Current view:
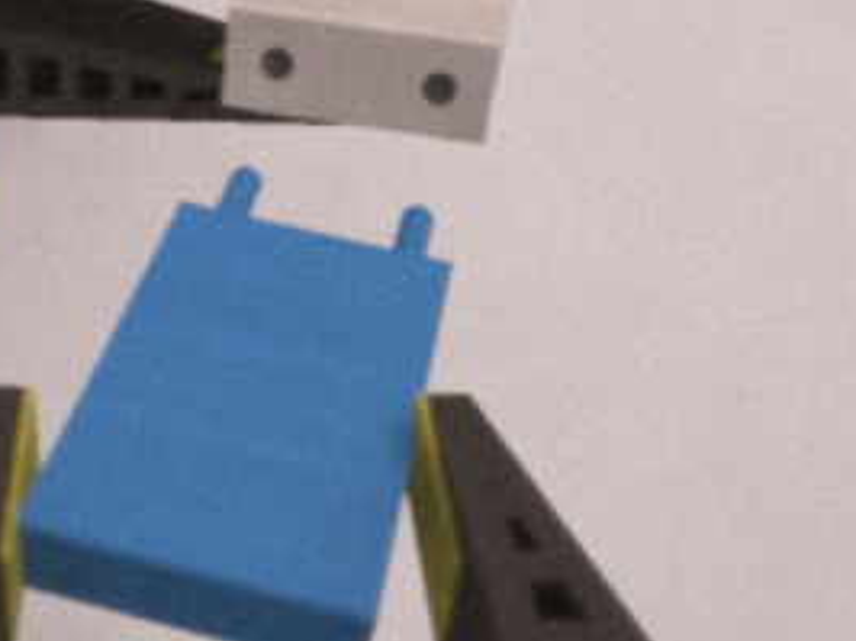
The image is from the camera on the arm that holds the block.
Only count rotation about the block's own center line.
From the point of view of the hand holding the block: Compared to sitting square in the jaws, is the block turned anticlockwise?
No

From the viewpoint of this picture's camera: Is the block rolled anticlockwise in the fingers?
No
